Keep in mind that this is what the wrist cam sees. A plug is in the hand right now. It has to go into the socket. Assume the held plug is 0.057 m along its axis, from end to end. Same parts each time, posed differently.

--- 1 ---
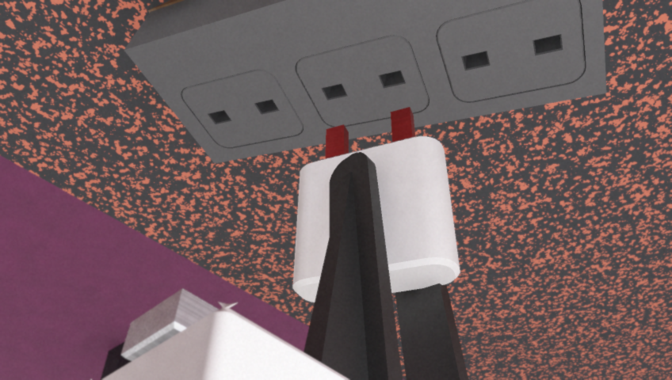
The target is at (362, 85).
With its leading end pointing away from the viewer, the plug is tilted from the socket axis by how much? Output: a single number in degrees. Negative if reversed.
-4
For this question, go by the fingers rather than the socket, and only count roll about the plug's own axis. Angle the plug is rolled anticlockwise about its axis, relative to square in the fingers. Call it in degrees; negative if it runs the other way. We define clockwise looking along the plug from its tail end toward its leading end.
-19
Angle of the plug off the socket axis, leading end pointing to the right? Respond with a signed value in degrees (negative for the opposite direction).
-9

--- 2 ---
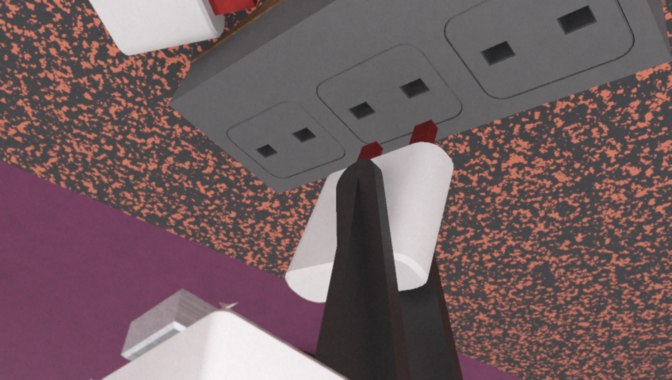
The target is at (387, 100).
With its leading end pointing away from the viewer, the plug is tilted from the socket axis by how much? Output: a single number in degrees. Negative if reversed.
+3
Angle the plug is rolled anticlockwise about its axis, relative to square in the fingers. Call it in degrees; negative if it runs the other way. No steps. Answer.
0
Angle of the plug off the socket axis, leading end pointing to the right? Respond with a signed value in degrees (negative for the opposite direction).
+4

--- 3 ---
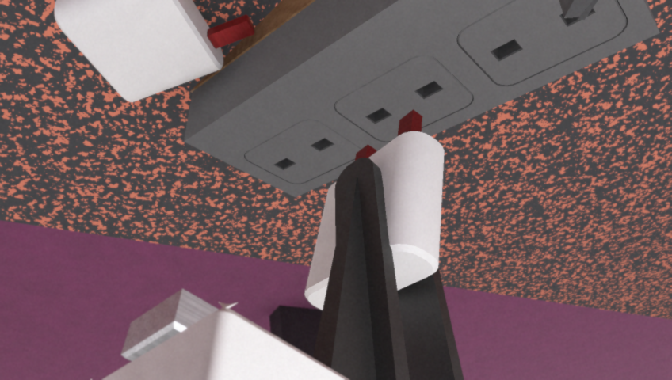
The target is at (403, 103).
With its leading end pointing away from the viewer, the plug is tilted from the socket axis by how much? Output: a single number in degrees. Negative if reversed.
+11
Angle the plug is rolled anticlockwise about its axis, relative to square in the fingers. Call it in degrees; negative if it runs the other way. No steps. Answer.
+12
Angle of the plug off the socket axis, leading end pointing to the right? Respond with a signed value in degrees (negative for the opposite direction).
+8

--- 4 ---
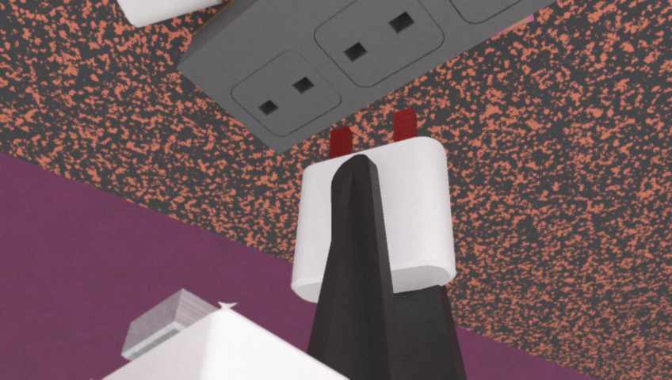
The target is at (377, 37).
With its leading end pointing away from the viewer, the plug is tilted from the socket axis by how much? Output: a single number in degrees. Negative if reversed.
-6
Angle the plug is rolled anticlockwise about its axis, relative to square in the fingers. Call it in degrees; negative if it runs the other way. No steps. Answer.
-15
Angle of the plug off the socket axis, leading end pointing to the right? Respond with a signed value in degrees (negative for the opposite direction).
-6

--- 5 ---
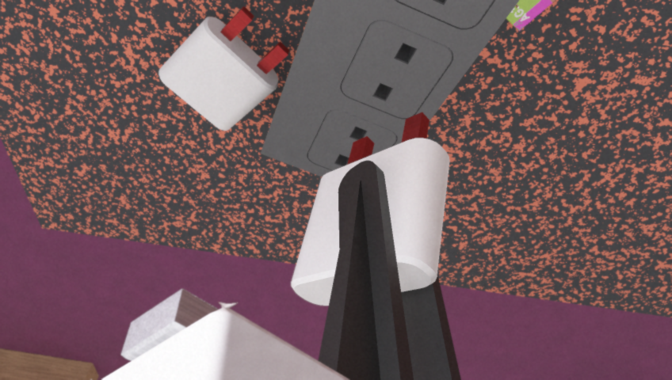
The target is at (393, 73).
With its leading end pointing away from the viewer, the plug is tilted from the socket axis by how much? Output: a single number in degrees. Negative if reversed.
0
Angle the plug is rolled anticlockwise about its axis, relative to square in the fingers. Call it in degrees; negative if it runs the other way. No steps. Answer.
0
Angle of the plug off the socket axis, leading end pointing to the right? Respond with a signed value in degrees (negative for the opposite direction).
0

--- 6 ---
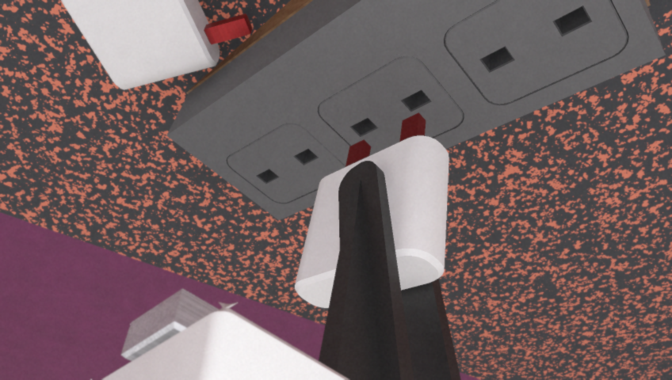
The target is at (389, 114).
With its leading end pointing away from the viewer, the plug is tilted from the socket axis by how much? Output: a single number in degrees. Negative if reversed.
0
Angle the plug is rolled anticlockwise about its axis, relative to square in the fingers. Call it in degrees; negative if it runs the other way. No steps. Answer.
0
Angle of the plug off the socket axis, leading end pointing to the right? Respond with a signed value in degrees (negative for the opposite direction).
0

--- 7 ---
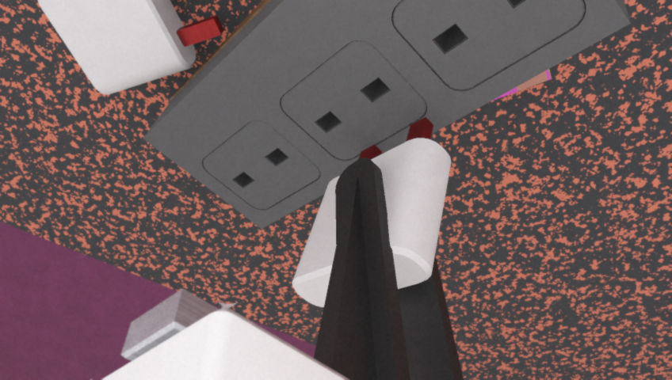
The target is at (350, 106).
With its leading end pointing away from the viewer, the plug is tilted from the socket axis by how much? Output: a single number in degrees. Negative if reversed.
-3
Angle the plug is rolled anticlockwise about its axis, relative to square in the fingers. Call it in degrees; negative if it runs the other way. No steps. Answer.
+5
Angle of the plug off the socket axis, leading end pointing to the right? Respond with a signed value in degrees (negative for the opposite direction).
+1

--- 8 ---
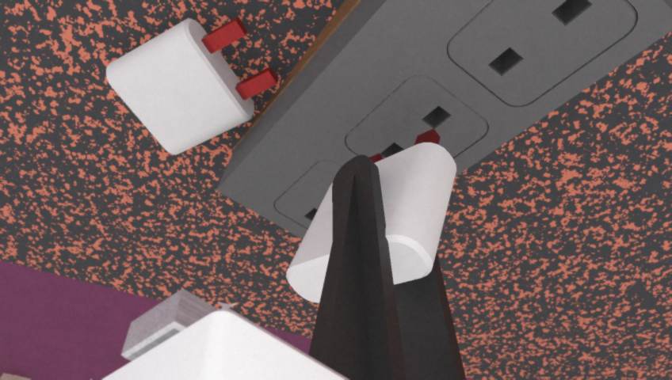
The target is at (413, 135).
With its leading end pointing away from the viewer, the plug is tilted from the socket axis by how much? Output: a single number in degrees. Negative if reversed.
+6
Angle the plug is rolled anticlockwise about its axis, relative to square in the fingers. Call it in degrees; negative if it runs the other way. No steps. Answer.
0
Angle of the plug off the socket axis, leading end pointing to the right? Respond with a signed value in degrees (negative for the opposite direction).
+8
